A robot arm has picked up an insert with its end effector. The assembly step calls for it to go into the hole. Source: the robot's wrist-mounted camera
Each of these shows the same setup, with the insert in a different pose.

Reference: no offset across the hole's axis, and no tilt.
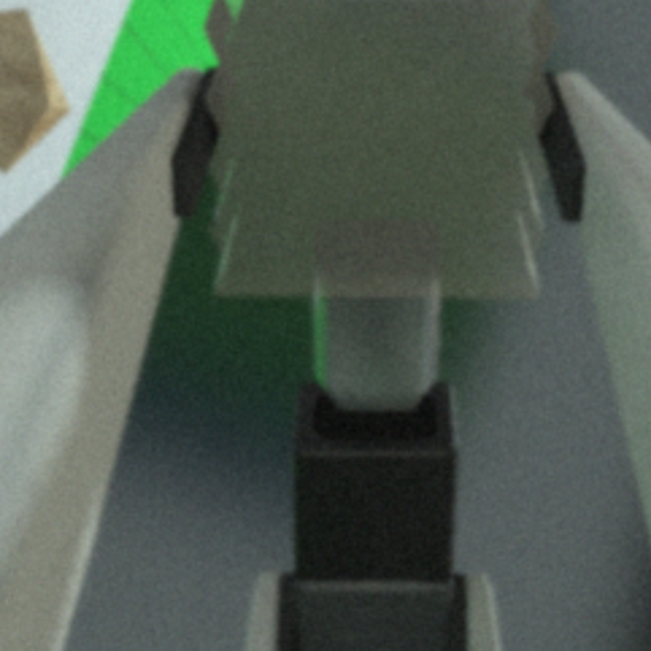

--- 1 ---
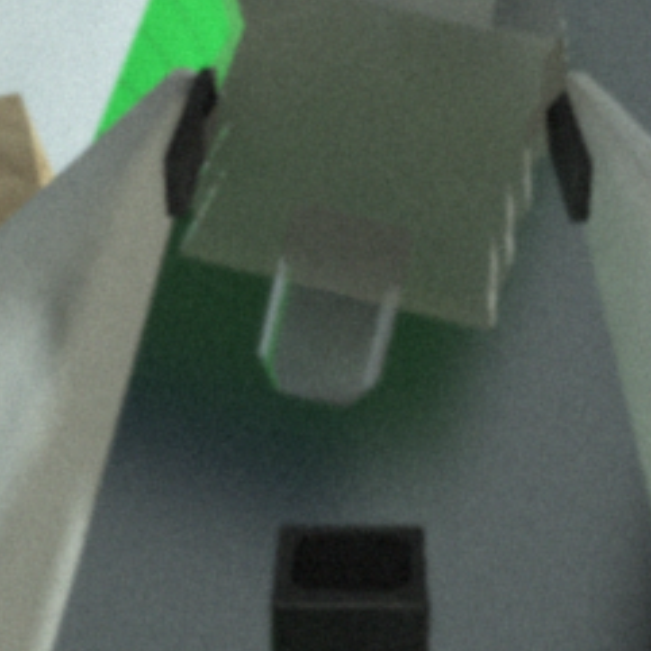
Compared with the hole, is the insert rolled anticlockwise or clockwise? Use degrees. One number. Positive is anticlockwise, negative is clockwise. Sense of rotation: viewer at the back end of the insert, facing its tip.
-6

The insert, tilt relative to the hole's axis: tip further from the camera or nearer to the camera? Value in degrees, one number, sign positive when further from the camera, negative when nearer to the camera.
4

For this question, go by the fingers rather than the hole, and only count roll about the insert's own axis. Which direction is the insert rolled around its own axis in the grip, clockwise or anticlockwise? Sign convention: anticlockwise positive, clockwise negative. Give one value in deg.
-7

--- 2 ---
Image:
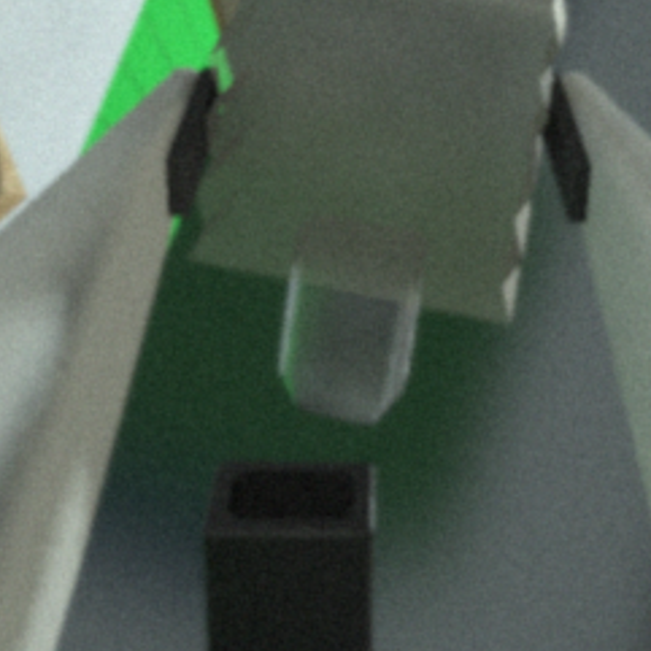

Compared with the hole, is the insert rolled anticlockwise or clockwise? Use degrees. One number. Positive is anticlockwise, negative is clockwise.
-10

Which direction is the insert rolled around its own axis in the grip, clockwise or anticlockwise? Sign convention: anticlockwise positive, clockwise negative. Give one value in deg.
-10

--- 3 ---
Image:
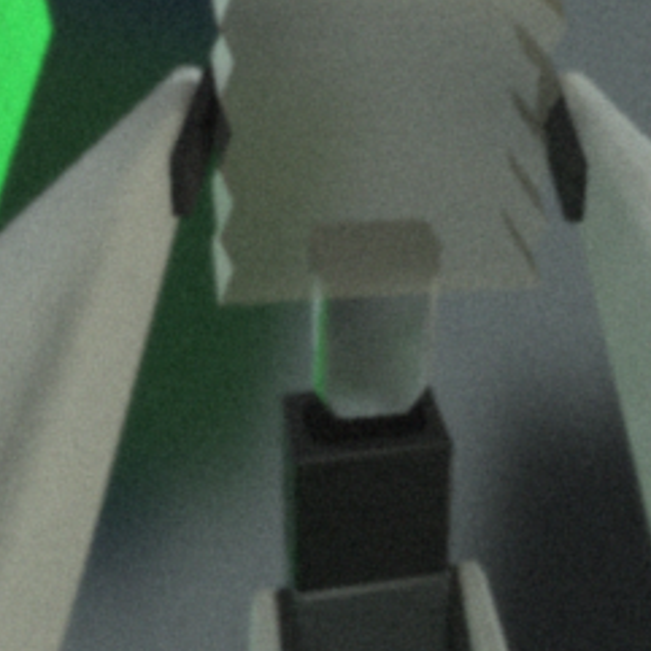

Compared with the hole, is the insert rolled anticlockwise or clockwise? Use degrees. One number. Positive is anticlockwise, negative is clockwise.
-1

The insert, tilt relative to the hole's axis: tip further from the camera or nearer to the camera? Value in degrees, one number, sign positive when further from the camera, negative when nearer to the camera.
-1

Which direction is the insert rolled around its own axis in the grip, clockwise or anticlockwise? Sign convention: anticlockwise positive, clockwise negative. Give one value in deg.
10

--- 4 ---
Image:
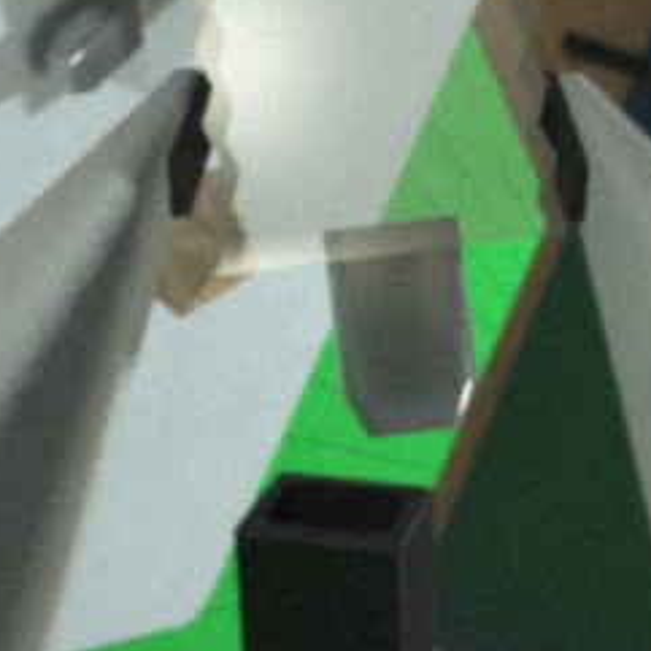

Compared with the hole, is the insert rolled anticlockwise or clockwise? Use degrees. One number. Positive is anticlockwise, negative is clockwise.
17

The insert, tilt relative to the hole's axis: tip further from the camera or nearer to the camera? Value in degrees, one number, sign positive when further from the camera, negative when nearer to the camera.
-18

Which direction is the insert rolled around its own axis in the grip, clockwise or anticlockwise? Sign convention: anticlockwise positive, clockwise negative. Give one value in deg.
-2

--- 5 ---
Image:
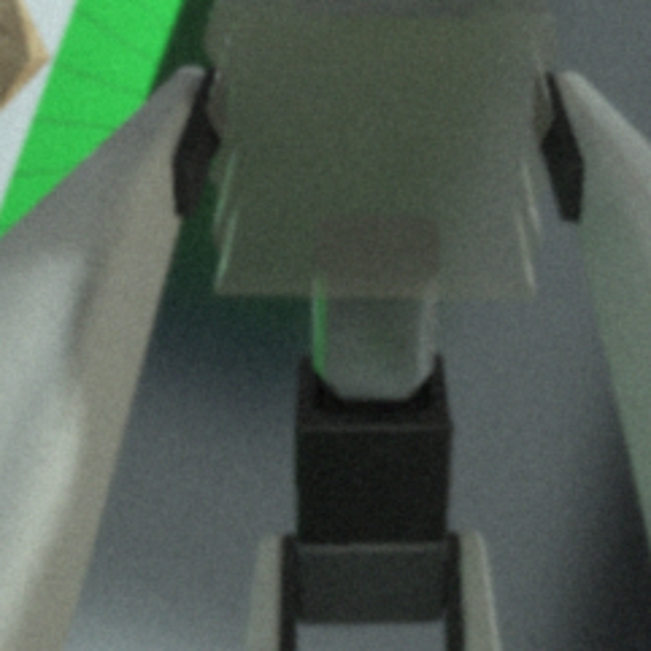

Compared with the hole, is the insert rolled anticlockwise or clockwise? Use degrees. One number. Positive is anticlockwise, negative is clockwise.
-2

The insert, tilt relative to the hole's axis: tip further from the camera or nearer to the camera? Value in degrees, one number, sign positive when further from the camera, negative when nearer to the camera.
0

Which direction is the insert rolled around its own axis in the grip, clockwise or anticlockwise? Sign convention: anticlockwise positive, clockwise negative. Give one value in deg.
0
